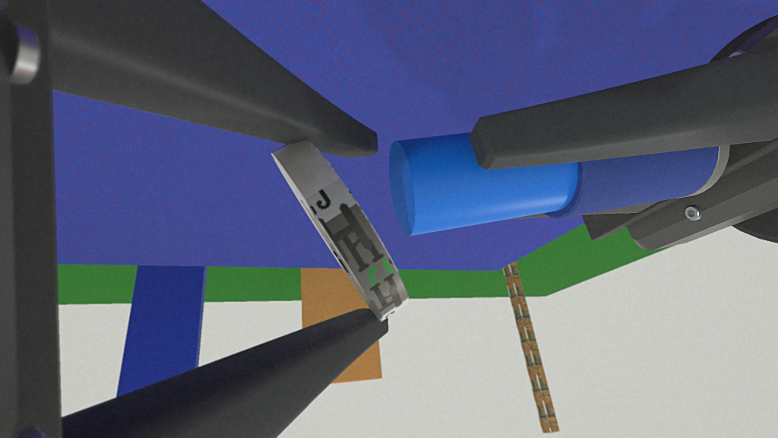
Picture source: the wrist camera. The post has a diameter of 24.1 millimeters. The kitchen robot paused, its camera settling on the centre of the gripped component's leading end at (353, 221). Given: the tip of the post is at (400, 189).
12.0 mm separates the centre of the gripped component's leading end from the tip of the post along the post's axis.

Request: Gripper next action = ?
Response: Swing the gripped component's rear end 23.4° toward the top of the picture, pivoting on its leading end. Move the gripped component 6.5 mm toward the top of the picture and 9.8 mm to the near side. Then slide it straight on.

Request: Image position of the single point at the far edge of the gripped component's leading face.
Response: (343, 221)

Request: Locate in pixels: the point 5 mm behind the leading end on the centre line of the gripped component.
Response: (337, 231)

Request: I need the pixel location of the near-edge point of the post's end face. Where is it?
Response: (413, 185)

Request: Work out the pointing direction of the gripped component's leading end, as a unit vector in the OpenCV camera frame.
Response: [0.82, -0.53, 0.21]

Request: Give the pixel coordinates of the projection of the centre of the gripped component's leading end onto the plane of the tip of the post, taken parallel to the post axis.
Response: (396, 214)

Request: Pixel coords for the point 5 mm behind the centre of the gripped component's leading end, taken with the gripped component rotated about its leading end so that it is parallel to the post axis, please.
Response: (334, 224)

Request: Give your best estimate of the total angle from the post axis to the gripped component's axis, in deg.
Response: 23.4°
